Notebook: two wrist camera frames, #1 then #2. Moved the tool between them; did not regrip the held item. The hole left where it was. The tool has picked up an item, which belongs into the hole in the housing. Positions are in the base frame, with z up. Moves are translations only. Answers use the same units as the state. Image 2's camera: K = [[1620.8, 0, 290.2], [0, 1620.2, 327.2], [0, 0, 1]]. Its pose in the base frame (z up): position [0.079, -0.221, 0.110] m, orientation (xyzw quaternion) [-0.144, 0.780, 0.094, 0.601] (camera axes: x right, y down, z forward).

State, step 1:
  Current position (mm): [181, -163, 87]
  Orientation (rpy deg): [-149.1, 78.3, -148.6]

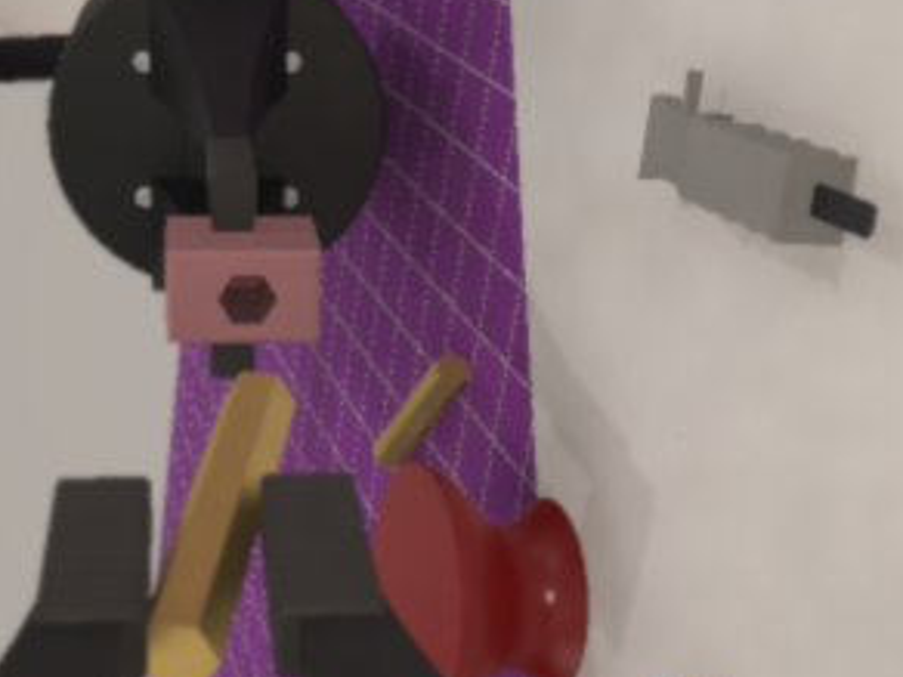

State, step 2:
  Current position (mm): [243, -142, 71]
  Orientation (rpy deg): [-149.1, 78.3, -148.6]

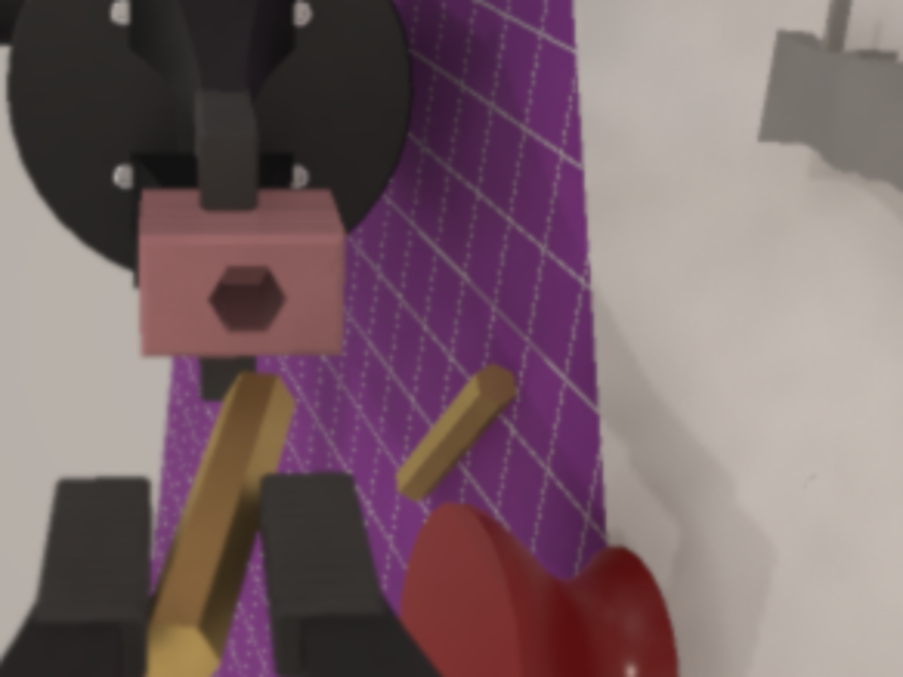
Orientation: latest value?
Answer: [-149.1, 78.3, -148.6]
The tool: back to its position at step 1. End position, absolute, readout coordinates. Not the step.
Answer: [181, -163, 87]
